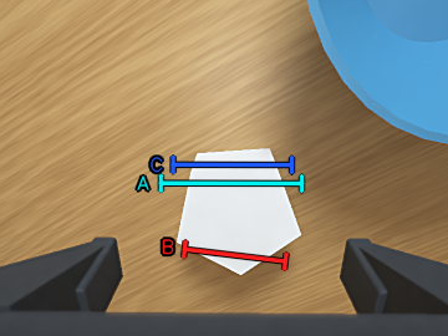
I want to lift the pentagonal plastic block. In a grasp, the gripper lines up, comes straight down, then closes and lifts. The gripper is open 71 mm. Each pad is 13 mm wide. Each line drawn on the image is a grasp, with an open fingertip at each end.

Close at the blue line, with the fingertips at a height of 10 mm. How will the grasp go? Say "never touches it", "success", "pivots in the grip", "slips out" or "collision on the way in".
success
